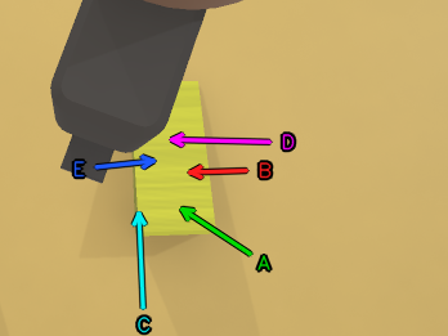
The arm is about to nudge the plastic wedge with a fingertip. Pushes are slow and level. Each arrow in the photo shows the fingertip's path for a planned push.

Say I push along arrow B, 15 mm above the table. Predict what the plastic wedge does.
It slides along with almost no turn.
